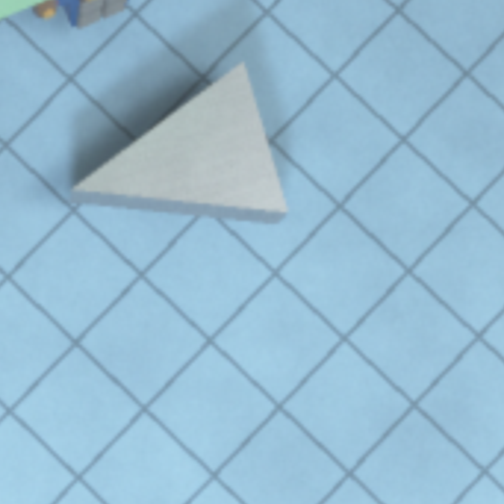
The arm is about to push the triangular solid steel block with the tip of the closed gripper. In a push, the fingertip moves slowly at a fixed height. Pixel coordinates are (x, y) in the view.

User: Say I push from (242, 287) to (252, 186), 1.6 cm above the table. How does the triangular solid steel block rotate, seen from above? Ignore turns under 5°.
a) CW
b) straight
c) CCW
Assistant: c
